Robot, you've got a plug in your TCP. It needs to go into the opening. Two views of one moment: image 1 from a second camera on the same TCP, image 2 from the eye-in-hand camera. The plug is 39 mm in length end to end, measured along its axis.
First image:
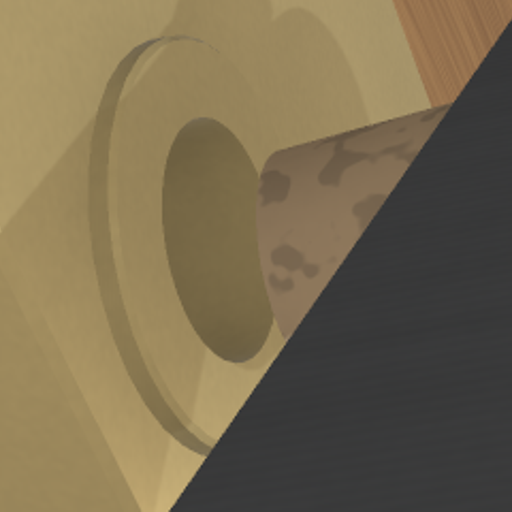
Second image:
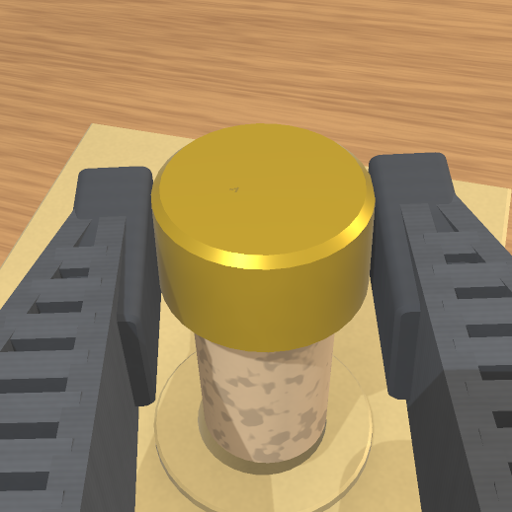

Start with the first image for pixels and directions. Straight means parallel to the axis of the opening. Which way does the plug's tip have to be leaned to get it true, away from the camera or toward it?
Away
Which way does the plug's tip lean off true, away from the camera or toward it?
Toward
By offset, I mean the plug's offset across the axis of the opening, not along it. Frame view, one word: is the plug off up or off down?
down
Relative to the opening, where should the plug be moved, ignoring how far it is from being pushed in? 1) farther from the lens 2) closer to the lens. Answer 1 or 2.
1
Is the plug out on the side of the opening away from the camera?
No
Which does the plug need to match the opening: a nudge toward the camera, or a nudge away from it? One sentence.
It needs a nudge away from the camera.
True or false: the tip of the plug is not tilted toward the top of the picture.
True
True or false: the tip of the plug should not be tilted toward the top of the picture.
False
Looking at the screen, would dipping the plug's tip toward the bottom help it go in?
No
